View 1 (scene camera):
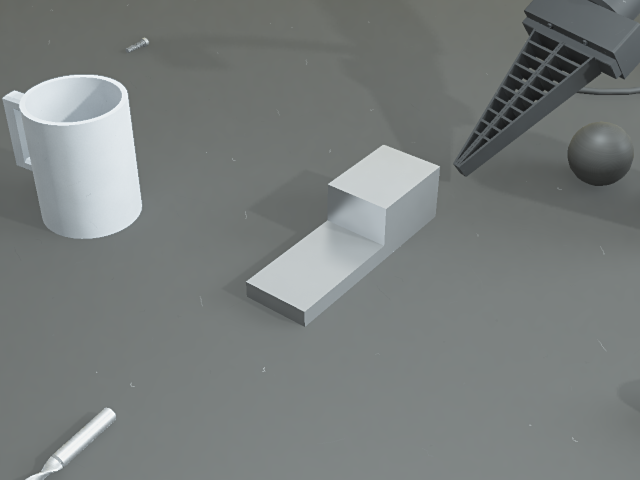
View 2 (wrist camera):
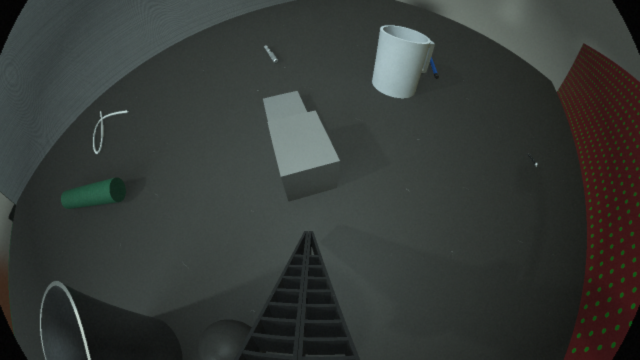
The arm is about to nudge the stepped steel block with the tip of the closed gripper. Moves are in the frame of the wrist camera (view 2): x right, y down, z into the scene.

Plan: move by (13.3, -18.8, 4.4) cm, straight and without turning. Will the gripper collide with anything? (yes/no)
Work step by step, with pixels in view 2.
Path of the gripper's tip: (309, 238) to (426, 57)
Height above the table: 1.4 cm to 7.6 cm
Nothing is in the way.
Answer: no
